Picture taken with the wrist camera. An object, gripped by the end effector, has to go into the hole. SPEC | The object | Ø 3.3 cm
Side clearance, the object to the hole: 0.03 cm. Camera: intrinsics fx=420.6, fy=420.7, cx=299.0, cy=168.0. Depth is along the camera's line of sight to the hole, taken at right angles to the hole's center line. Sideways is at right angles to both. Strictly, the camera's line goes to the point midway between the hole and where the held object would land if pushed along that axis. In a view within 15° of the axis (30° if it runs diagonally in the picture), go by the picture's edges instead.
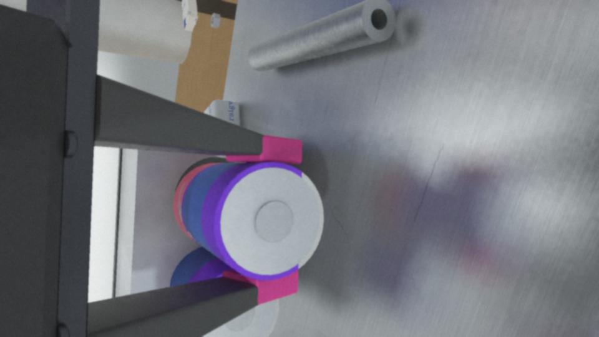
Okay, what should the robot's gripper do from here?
Tilt the object's back end 3 degrees down in the image and 4 degrees away from the camera, pivoting on its tip. Shift the object 2.5 mm up in the image. Then push it straight in.
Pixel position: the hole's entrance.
(215, 196)
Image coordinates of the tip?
(214, 203)
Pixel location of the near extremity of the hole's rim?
(179, 180)
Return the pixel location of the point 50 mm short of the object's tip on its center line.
(258, 216)
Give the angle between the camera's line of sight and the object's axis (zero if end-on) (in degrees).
16 degrees
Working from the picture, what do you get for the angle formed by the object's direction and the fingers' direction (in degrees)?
65 degrees
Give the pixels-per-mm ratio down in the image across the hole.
2.4
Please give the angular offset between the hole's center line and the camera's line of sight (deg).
19 degrees
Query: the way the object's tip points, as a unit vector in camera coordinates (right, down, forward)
[-0.45, -0.01, 0.90]
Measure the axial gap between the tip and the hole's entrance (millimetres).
4.4 mm
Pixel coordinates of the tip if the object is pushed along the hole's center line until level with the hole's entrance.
(211, 201)
